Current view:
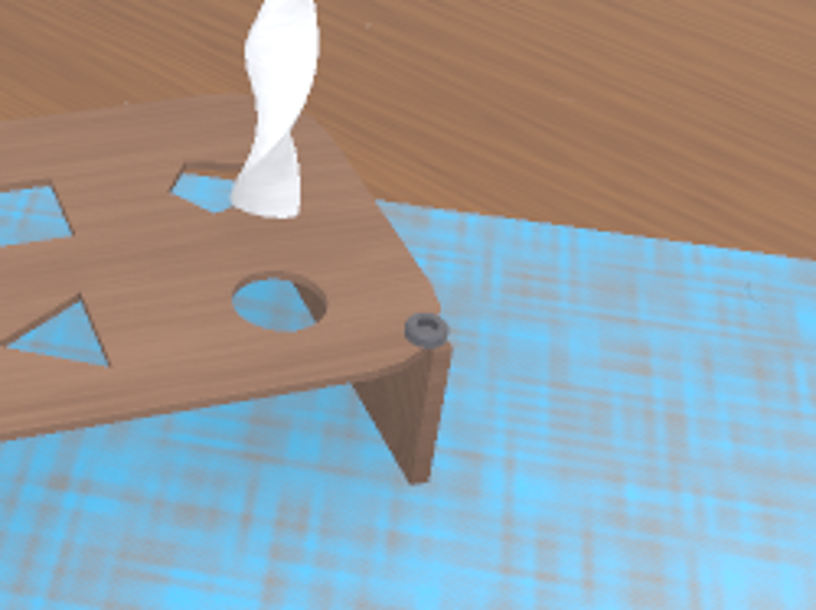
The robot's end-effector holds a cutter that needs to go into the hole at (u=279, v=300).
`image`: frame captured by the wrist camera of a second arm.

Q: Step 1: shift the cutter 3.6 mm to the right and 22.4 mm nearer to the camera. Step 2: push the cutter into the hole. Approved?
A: Yes. It's already straight, so go ahead.
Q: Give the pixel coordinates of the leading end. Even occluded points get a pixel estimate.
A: (264, 206)
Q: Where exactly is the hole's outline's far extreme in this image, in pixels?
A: (282, 271)
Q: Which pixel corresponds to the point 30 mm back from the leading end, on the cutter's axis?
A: (282, 40)
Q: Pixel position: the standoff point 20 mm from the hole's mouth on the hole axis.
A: (291, 187)
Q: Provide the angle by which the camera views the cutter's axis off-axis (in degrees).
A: 54°
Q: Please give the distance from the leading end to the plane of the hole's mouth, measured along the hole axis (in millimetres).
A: 0.2 mm
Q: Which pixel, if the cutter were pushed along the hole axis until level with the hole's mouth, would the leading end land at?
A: (264, 208)
